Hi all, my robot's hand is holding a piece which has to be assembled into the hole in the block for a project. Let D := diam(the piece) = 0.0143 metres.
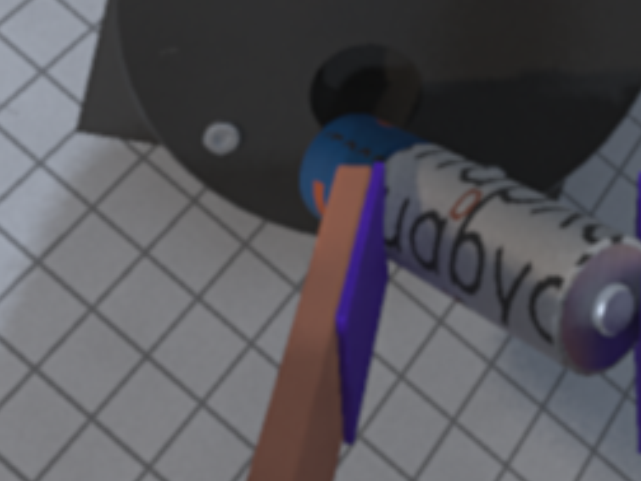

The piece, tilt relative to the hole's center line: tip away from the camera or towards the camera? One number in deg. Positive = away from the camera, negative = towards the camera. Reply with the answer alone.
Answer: 10
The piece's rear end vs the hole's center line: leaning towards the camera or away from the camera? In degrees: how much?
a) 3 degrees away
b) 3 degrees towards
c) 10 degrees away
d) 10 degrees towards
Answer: d
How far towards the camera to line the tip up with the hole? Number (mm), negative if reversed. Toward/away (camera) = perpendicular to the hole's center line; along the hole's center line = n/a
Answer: 3
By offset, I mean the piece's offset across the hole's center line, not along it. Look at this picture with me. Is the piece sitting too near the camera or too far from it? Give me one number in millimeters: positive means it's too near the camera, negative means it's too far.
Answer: -3 mm
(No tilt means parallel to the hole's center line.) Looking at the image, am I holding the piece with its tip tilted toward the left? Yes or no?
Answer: Yes
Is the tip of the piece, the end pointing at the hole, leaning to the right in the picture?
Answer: No
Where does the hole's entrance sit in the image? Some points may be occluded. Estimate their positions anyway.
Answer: (366, 94)
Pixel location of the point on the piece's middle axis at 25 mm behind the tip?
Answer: (461, 228)
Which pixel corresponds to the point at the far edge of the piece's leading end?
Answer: (356, 216)
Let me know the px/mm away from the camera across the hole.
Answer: 6.3
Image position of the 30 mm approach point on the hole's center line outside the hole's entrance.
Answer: (380, 222)
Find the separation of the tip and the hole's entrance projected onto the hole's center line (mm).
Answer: 13
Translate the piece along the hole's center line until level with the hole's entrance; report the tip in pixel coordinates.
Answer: (343, 113)
